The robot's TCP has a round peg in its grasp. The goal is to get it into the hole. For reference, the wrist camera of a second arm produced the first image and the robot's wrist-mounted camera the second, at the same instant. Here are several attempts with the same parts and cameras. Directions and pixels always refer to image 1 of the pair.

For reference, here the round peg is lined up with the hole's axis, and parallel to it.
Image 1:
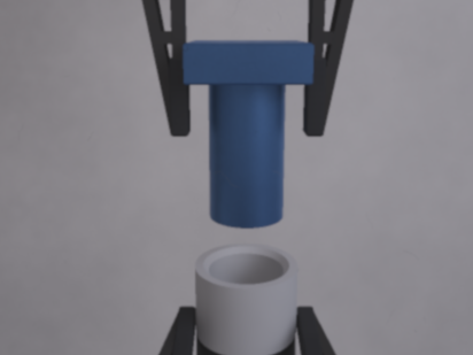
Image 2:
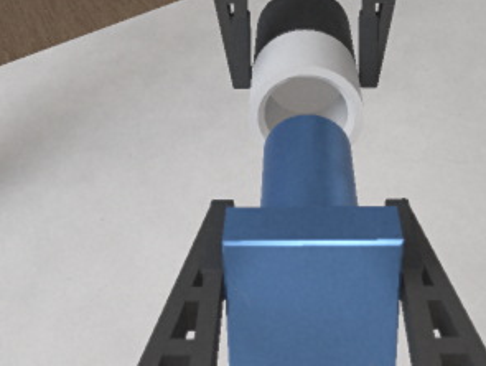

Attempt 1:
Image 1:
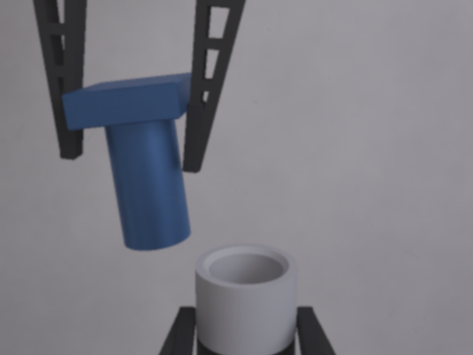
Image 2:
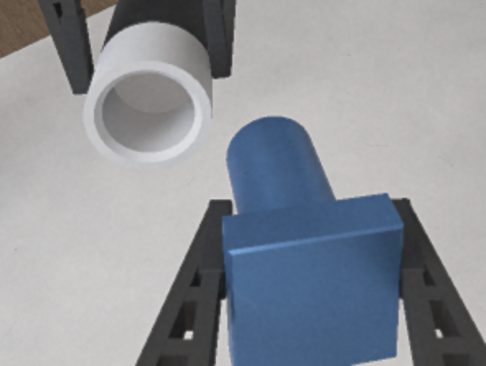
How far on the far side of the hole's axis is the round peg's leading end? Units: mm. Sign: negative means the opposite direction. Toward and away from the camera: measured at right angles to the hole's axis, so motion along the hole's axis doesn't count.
13.5

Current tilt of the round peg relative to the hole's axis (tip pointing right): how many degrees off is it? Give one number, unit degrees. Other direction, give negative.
7

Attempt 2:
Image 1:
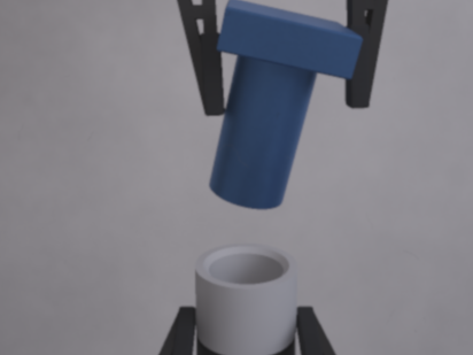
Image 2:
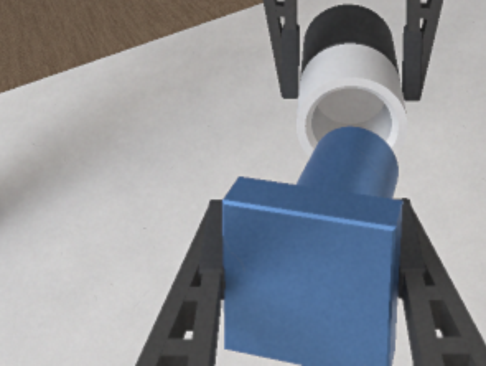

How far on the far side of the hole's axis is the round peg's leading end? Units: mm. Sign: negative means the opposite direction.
-3.0

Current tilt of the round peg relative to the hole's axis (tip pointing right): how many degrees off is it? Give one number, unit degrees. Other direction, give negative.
-12

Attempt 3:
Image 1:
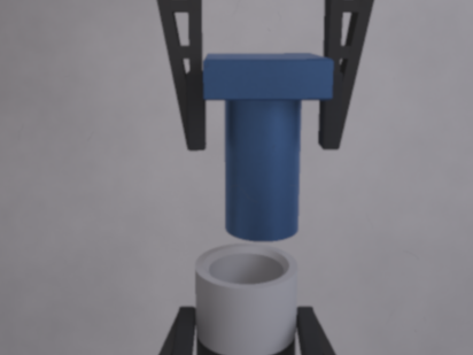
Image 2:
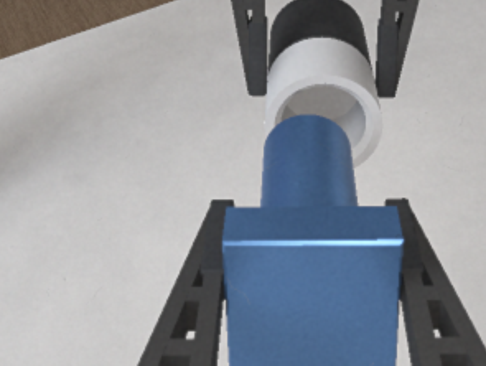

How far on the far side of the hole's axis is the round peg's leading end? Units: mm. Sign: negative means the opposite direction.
-0.2

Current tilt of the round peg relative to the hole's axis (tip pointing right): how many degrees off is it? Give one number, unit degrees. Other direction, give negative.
0
